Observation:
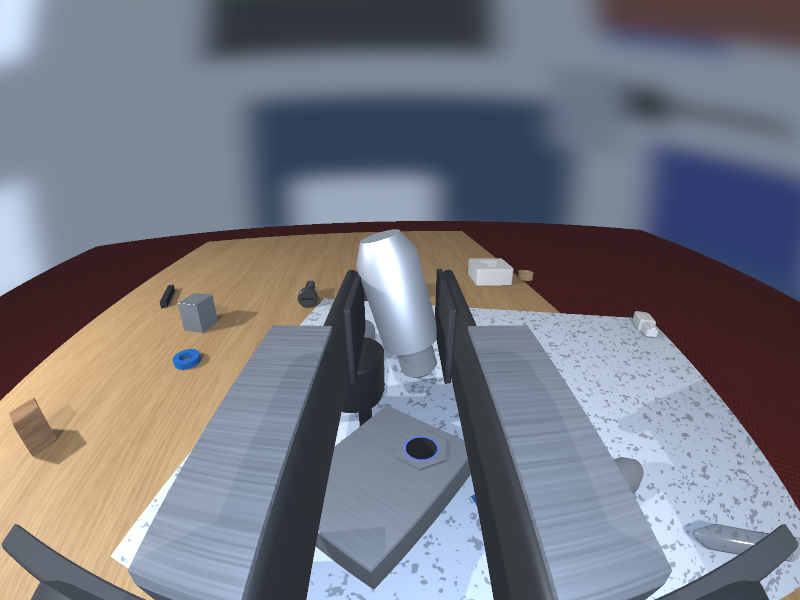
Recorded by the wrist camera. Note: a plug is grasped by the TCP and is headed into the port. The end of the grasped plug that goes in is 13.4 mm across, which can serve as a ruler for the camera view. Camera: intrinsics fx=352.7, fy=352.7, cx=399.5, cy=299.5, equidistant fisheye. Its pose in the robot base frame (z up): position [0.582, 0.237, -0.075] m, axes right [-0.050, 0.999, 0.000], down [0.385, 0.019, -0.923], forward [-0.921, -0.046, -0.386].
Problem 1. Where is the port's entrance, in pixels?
(421, 448)
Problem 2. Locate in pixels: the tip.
(420, 370)
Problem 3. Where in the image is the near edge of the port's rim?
(420, 459)
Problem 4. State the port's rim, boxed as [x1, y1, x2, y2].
[405, 437, 436, 459]
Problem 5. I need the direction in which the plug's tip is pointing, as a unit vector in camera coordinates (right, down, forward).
[0.27, 0.89, 0.37]
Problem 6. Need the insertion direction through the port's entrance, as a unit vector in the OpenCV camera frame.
[0.00, 0.92, 0.39]
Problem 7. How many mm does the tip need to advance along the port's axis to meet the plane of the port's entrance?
41.5 mm
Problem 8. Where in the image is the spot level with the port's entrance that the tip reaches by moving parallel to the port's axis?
(417, 447)
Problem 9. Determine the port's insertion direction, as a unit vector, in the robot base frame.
[0.00, 0.00, -1.00]
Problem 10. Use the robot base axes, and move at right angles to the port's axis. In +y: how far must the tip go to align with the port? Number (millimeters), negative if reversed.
1.7
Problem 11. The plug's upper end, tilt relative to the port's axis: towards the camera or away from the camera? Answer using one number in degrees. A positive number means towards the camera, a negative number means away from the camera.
1
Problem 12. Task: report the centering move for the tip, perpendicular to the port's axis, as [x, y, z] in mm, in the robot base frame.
[0.6, 1.7, 0.0]
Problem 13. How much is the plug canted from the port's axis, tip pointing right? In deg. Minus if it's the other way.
16
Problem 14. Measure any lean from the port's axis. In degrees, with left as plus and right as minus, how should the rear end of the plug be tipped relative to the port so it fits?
-16°
